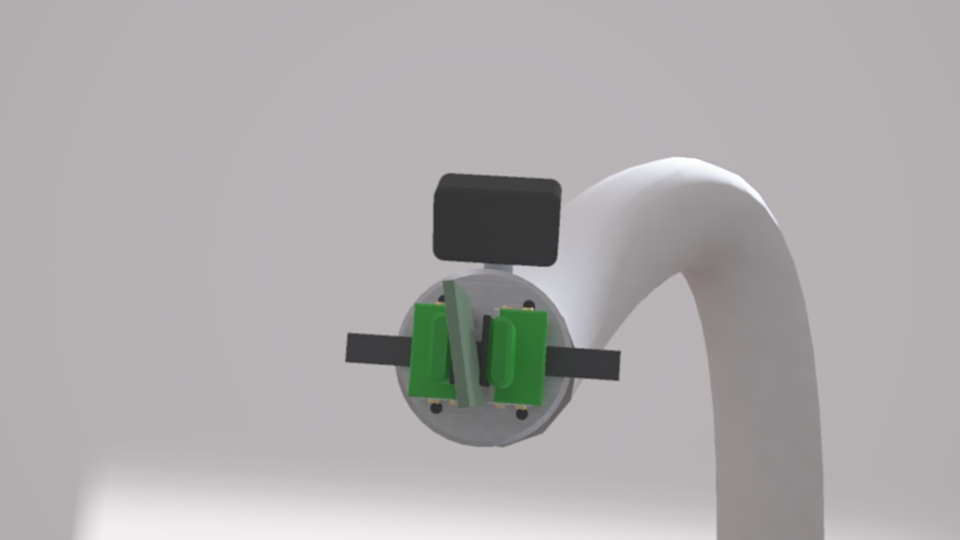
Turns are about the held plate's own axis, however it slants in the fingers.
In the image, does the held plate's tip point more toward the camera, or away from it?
Toward
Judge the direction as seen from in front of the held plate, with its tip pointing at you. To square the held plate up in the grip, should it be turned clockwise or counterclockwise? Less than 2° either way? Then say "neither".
Clockwise
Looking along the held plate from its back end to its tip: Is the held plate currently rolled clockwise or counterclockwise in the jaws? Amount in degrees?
Clockwise, 11°
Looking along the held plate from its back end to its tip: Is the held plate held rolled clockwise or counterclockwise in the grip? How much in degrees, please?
Clockwise, 11°
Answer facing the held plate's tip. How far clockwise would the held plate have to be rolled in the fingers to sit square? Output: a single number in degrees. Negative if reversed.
11
